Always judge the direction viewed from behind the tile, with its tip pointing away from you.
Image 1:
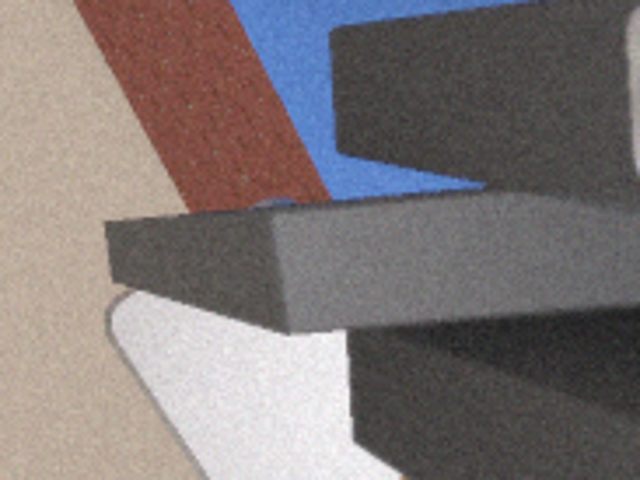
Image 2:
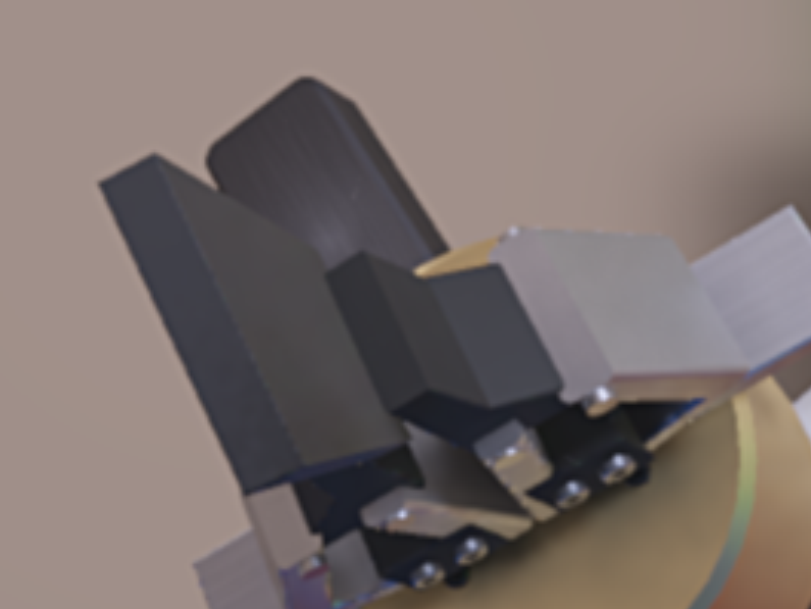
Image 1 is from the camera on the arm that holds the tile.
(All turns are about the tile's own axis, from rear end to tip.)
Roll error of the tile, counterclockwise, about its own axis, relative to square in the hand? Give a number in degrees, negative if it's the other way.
3.8

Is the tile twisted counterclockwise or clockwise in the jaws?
counterclockwise
